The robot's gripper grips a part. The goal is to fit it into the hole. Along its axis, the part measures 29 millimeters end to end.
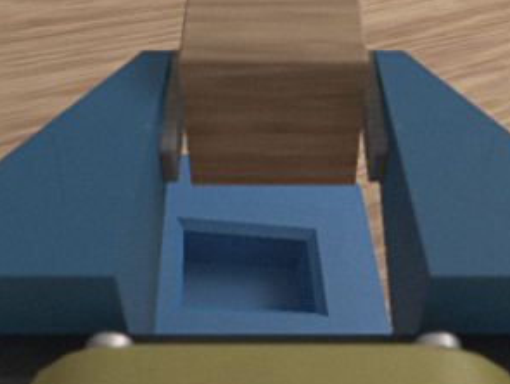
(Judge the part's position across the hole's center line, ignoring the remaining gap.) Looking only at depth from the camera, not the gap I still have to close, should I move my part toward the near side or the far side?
Toward the far side.
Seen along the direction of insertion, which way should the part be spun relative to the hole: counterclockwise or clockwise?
It should be spun counterclockwise.
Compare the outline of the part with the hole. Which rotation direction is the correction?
Counterclockwise
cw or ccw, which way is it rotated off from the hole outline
cw
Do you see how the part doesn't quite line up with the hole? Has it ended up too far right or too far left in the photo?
It's ended up too far left.
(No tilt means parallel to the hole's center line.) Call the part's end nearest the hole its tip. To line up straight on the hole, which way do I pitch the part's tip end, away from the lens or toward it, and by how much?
Toward the lens, 6°
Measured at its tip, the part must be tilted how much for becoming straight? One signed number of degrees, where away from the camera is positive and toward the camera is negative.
-6°
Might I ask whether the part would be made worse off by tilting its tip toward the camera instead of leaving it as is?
No
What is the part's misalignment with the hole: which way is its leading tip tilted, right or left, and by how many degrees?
Right, 11 degrees
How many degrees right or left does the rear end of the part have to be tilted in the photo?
11° right.
